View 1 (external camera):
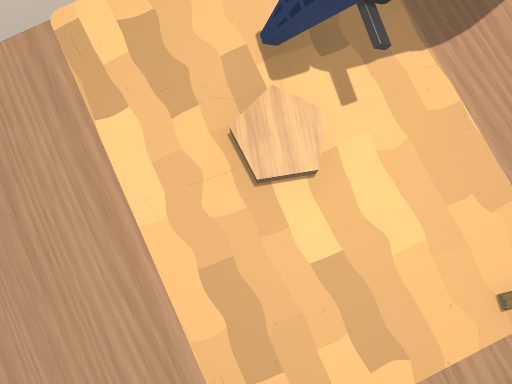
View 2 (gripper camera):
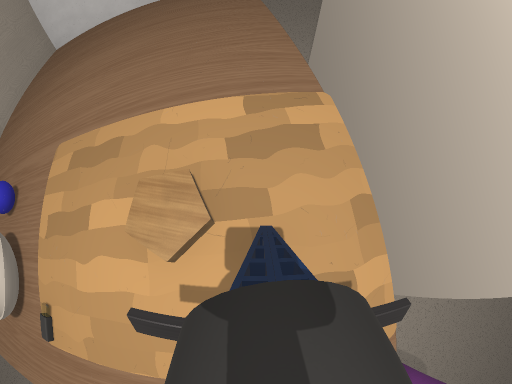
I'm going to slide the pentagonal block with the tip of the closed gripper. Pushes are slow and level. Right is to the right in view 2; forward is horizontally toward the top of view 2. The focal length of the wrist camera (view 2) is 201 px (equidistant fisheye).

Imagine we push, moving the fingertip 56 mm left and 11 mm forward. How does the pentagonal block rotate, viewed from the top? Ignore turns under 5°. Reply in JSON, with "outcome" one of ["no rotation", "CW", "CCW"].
{"outcome": "no rotation"}
